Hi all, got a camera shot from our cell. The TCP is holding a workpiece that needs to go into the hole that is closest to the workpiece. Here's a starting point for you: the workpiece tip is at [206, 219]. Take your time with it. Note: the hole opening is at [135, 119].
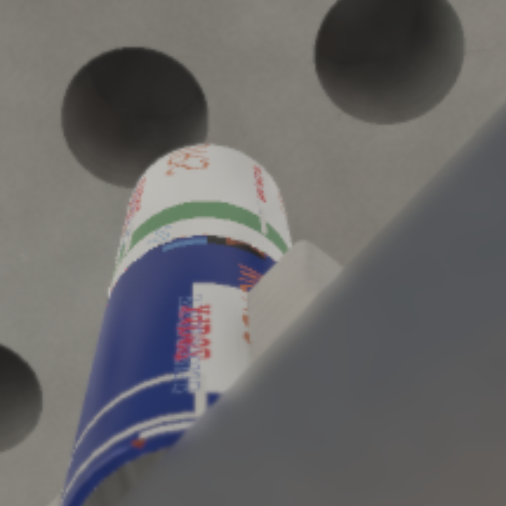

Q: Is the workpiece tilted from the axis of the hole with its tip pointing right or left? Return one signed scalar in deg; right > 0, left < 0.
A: 1

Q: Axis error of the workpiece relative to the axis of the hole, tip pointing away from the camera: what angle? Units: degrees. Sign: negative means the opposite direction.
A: 3

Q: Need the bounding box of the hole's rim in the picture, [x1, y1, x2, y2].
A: [61, 47, 208, 188]

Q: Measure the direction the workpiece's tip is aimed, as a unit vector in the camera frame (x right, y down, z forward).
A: [0.00, -0.30, 0.96]

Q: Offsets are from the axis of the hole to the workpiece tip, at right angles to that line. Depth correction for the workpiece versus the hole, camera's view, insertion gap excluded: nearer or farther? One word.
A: nearer

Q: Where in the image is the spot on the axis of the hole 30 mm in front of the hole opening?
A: [118, 203]

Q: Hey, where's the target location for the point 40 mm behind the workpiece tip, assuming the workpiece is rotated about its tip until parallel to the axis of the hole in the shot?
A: [207, 400]

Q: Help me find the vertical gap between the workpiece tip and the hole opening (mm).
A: 17.0 mm

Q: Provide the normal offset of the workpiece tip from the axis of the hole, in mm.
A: 11.6 mm
